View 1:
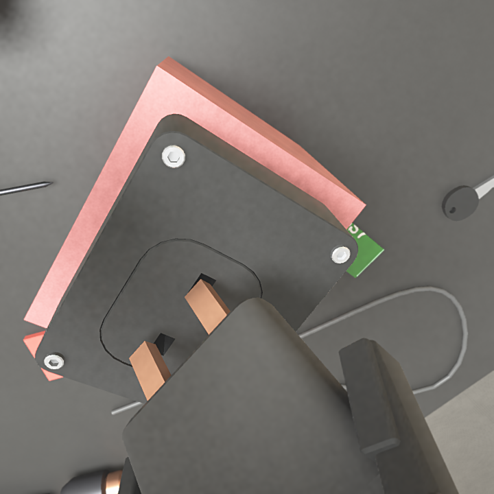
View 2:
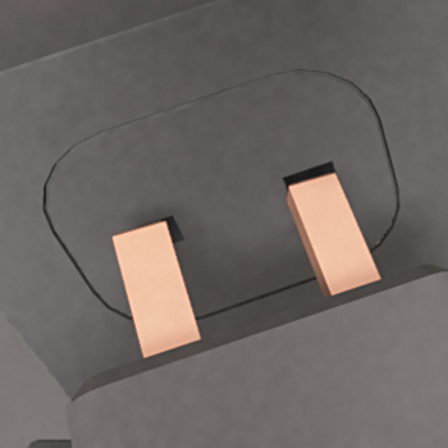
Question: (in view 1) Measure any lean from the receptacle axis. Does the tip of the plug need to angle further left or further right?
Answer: Further right

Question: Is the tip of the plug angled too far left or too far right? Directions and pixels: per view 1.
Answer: Too far left

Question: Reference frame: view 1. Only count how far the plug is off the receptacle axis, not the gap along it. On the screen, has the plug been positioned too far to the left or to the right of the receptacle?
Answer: It has been positioned too far to the left.

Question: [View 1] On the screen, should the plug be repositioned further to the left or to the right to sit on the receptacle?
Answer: It should be repositioned further to the right.

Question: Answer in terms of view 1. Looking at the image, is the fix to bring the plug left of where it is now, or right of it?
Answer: The fix is to bring it right.

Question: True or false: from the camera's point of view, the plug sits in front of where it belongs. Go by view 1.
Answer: True

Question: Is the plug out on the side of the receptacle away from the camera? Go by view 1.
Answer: No

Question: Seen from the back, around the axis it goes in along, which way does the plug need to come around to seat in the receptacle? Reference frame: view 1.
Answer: Counterclockwise

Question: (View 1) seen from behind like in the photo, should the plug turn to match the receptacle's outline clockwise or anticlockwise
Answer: anticlockwise

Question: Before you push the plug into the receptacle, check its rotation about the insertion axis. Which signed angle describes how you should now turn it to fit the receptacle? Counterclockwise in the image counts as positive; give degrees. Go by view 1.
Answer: +13°

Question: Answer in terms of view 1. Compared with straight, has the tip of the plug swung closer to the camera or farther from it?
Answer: closer

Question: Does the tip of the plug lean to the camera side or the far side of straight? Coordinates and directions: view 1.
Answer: It leans to the camera side, by 9°.
